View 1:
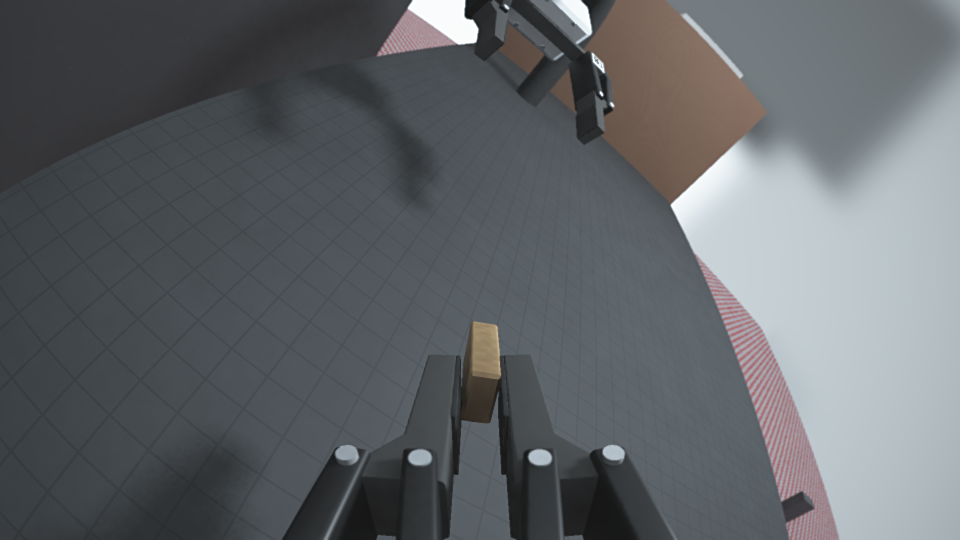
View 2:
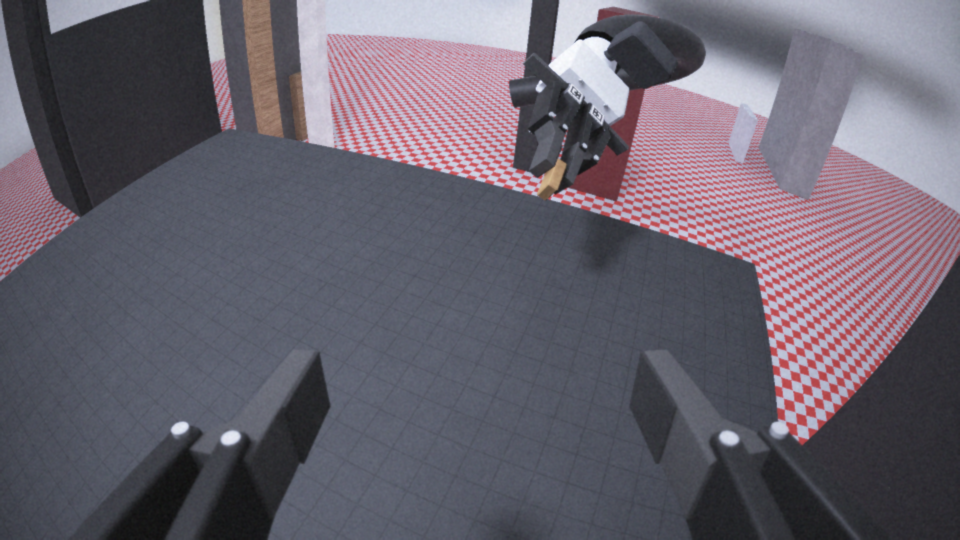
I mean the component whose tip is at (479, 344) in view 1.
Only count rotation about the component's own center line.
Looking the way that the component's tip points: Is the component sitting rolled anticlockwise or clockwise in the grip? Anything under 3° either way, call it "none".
clockwise

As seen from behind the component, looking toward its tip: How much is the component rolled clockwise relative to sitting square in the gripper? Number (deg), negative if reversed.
10.2

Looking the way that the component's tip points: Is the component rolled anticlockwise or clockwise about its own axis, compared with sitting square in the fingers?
clockwise

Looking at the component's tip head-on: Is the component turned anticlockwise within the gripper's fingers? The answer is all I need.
yes
